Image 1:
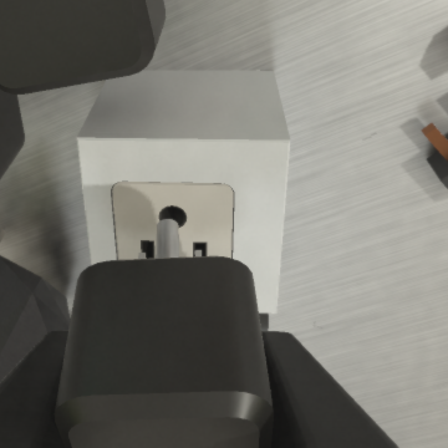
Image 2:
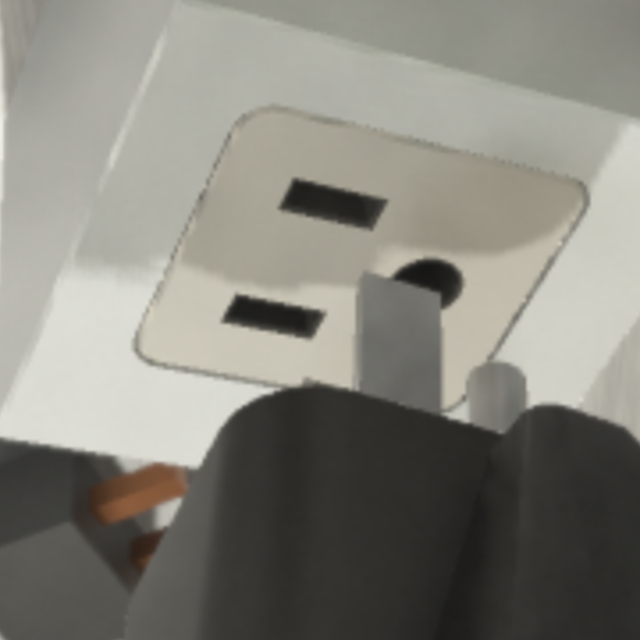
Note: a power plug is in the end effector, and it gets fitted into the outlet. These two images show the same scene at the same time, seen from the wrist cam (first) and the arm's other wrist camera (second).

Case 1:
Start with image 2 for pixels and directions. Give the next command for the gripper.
Swing the power plug's rear end 10° right, pivoting on its tip. Move the power plug 3.8 mm left and 2.3 mm towards the camera. Then slide it straight in.
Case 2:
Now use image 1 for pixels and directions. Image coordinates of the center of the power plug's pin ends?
(169, 244)
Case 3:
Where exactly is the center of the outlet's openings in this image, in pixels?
(173, 237)
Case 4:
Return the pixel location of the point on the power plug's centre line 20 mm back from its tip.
(169, 319)
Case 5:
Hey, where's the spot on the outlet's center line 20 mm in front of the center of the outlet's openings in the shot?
(166, 295)
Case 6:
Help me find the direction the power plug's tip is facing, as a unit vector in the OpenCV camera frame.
[0.01, -0.60, 0.80]
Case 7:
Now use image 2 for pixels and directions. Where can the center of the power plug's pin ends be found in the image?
(428, 357)
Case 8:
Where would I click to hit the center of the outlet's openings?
(360, 274)
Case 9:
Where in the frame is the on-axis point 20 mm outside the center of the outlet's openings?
(402, 465)
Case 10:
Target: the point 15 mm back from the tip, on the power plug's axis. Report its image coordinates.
(429, 512)
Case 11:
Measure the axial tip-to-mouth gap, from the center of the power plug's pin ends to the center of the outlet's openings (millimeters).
8.4
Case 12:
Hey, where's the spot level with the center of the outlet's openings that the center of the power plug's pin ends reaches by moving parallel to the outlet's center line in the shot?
(409, 283)
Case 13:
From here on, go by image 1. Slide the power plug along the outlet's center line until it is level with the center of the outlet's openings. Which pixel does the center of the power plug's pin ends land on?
(172, 222)
